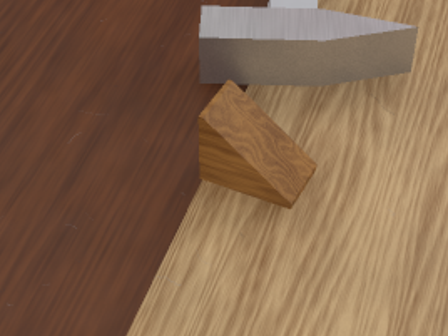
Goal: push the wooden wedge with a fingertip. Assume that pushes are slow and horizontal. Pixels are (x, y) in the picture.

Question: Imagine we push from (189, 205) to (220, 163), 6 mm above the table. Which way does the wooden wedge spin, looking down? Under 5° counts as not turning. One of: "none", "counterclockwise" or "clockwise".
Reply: clockwise

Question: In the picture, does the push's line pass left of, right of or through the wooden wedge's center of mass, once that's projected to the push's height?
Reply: Left of it

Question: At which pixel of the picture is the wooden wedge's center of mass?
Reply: (246, 149)
